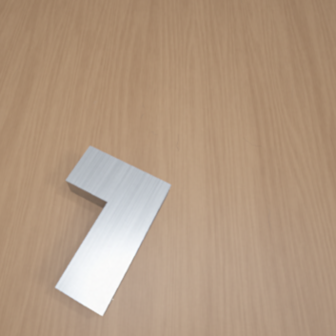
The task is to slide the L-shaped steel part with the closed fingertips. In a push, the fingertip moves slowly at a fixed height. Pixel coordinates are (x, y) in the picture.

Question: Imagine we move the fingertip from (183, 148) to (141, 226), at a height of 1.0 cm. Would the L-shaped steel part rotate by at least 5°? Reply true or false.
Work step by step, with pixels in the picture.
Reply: In the picture, it goes mostly down.
The center of mass is at (113, 219).
The push's line passes right of the center of mass.
Pushing down, right of the center of mass, turns it clockwise.
Answer: true
